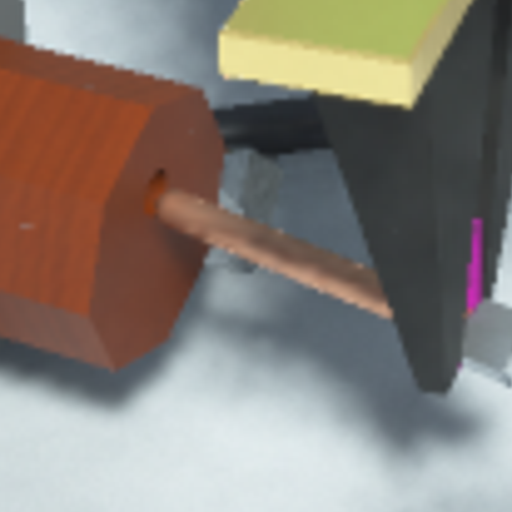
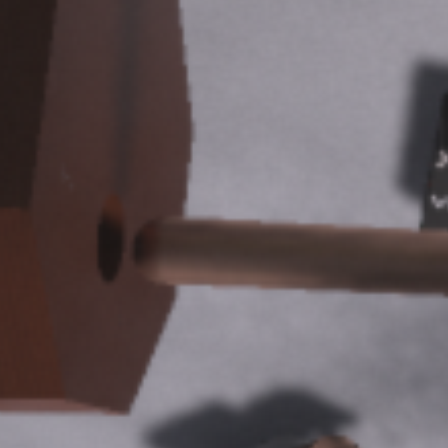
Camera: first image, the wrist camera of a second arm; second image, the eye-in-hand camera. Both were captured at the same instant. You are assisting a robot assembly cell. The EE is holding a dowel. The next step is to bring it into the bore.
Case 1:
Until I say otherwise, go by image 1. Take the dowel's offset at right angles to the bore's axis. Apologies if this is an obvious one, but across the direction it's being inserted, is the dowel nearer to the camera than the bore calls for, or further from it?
nearer

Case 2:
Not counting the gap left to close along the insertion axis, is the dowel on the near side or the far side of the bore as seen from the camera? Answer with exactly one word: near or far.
near

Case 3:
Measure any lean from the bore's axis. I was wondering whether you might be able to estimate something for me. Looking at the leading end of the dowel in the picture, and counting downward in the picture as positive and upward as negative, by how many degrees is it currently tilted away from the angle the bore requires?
-6°

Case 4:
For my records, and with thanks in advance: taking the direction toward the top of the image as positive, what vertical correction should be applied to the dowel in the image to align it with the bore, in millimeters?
+1.1 mm

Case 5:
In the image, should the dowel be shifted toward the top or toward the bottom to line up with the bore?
Toward the top

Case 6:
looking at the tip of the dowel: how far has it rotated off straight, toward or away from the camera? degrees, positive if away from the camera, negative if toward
+3°
